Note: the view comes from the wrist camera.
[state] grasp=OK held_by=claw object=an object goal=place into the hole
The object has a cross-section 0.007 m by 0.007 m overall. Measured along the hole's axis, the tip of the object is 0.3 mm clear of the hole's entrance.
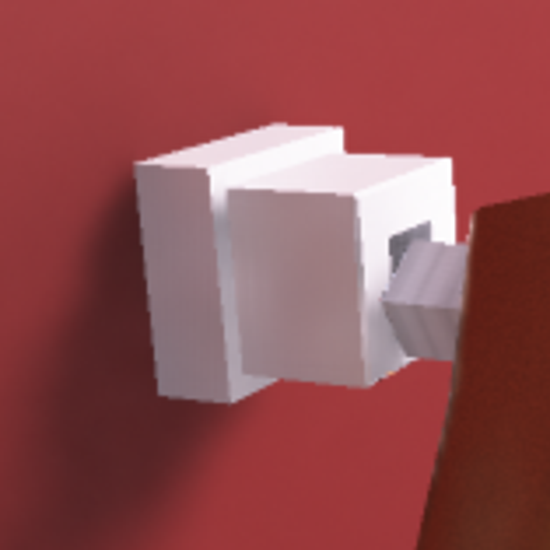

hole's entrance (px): [413, 269]
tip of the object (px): [405, 297]
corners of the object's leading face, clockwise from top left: [408, 239], [432, 294], [401, 355], [376, 300]
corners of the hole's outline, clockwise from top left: [388, 237], [431, 218], [436, 299], [394, 321]
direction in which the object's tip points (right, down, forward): [-0.93, -0.09, 0.36]
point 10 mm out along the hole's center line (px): [517, 277]
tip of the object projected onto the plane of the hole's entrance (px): [402, 297]
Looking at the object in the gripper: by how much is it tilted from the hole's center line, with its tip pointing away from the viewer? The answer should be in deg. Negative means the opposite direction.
-2
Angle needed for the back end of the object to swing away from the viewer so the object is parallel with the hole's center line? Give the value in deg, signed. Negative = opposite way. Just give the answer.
-2
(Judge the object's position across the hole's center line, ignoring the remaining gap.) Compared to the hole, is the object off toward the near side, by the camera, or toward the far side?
Toward the near side, 1.5 mm.
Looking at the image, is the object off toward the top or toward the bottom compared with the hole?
It's off toward the bottom of the image.
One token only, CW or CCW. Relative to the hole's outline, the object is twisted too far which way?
CCW
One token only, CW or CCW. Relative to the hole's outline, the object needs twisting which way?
CW
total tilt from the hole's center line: 2°
